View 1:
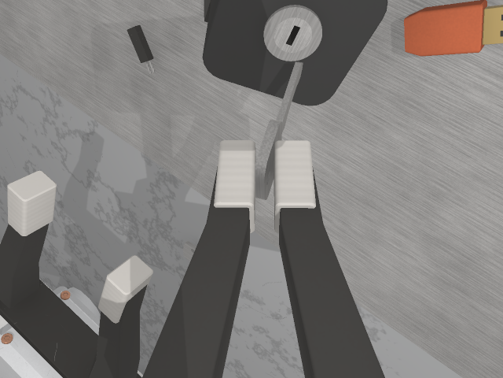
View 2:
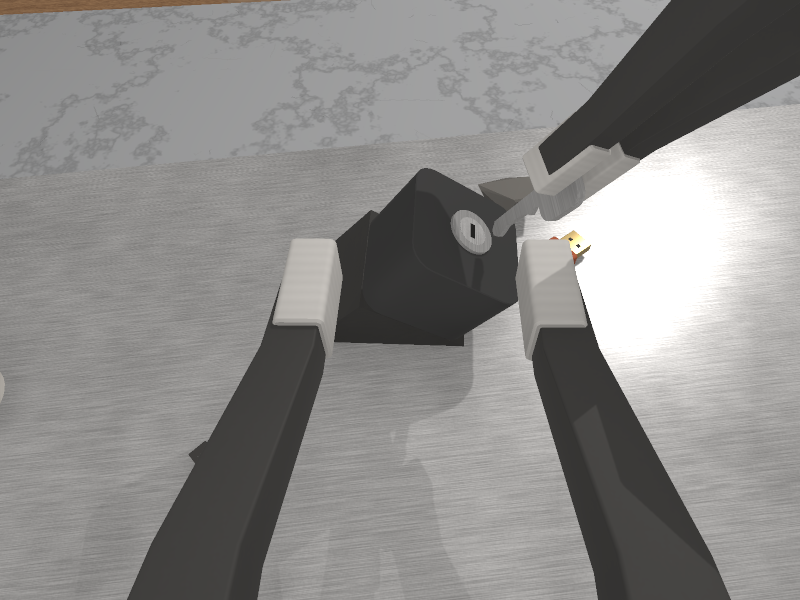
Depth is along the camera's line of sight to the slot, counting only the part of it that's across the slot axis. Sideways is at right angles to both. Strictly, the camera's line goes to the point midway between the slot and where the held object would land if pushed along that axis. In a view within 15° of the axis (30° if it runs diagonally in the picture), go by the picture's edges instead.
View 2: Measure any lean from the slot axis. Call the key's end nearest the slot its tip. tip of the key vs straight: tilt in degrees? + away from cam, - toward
+18°

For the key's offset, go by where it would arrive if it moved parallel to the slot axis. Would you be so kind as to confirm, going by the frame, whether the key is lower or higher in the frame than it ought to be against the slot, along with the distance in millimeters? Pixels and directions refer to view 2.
Lower, 6.0 mm

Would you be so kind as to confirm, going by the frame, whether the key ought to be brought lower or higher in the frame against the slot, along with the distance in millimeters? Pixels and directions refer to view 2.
Higher, 6.0 mm

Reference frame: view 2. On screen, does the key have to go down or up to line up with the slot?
Up

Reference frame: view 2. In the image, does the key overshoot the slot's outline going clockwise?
No.
